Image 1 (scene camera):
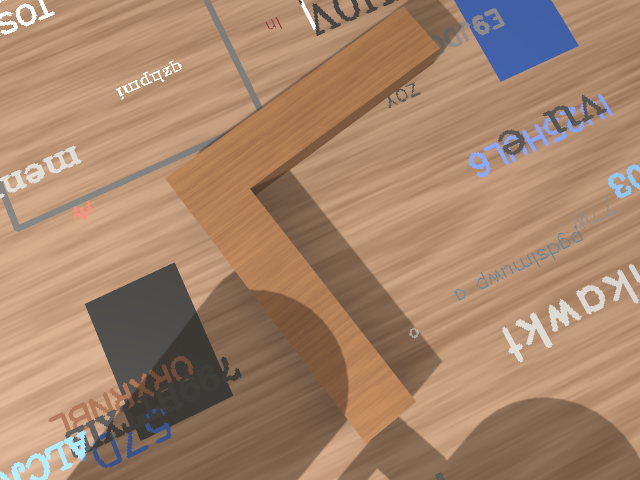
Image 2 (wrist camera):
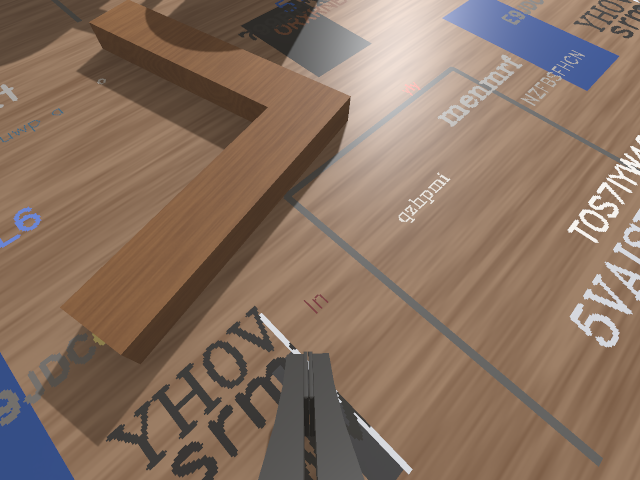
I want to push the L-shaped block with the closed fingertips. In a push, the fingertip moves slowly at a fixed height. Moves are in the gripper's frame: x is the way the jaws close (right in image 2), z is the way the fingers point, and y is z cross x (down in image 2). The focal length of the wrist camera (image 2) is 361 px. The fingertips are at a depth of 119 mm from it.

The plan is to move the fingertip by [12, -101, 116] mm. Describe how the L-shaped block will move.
It slides, and turns counterclockwise by about 15° (seen from above).

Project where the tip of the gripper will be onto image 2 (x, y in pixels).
[323, 70]
